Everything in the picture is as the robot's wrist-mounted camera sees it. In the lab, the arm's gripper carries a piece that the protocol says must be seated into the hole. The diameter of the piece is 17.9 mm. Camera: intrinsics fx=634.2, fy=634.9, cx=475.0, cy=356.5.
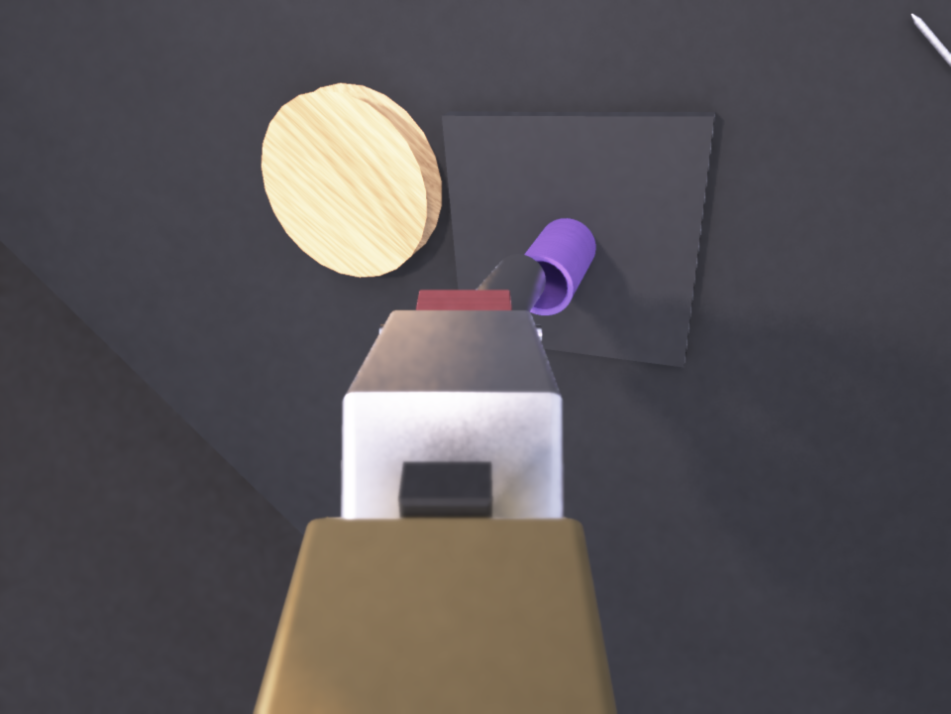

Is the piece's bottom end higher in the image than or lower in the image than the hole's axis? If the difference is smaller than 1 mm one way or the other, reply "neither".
Higher
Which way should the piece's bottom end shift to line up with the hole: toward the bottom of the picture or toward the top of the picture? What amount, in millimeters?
Down, 6.0 mm
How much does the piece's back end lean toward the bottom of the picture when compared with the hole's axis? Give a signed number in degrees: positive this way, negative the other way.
-3
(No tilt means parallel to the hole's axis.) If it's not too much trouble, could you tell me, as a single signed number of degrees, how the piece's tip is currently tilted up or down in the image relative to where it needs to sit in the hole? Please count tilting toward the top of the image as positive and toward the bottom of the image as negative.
-3°
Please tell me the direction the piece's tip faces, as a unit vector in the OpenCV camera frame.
[0.34, -0.47, 0.81]
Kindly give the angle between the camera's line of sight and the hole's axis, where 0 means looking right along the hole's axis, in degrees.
30°
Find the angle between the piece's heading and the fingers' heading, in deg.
20°
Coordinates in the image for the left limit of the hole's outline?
(515, 282)
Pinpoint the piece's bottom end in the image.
(520, 278)
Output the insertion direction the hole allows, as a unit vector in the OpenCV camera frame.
[0.36, -0.51, 0.78]
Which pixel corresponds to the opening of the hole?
(541, 286)
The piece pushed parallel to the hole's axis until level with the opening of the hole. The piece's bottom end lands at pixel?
(527, 268)
